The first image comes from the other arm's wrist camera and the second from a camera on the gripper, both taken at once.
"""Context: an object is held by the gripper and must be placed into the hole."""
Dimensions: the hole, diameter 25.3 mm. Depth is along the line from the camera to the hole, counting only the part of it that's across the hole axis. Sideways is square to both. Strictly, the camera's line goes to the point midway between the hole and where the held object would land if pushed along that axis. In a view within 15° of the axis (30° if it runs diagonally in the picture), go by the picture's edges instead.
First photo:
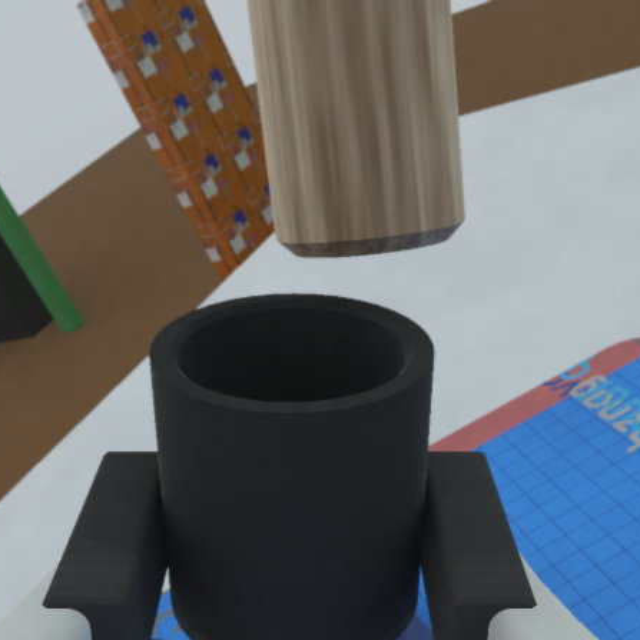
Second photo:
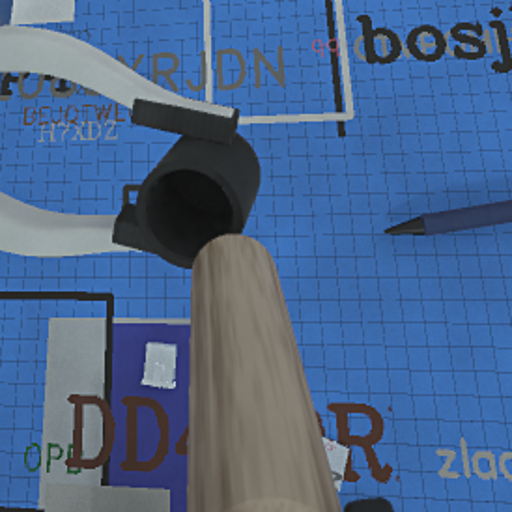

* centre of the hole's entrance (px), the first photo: (292,345)
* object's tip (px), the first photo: (371,245)
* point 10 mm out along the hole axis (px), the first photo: (291,259)
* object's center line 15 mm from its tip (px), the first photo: (359,116)
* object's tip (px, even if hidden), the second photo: (233,274)
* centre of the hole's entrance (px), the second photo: (188,214)
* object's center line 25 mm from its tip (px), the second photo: (240,324)
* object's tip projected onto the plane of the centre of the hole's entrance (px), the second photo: (237,263)
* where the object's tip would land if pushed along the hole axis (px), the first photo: (370,292)
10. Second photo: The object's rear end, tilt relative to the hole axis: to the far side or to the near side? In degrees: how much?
10° to the near side
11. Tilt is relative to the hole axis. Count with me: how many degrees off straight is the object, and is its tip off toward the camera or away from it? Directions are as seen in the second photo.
10 degrees, away from the camera.
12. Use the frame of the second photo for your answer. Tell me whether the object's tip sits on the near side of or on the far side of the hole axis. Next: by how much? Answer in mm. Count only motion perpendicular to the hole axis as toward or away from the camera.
5.1 mm to the far side
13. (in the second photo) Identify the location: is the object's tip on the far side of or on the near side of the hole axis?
far side
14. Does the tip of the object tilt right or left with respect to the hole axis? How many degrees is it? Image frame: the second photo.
11° left
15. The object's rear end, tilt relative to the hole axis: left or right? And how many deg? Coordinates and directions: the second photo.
11° right
